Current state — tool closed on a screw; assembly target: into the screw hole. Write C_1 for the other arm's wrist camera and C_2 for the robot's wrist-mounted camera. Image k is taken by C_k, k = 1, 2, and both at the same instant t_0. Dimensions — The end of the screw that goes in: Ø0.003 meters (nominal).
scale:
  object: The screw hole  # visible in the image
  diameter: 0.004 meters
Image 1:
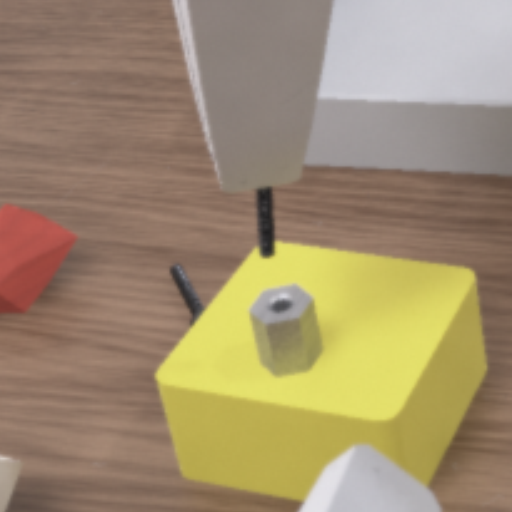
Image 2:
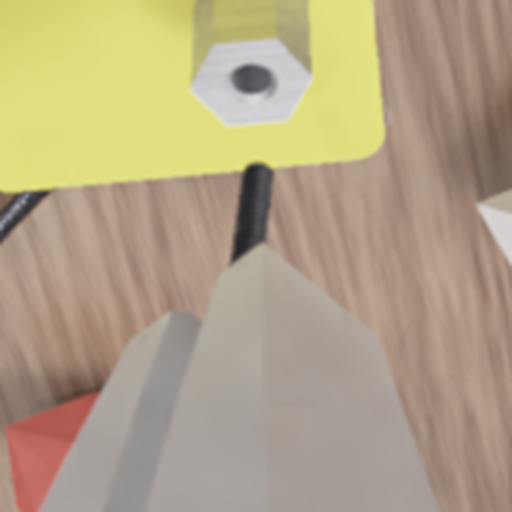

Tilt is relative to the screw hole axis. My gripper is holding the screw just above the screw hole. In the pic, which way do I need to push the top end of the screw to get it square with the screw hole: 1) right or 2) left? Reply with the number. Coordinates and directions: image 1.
2
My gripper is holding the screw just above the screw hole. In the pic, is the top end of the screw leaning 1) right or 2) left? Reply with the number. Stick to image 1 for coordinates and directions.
1
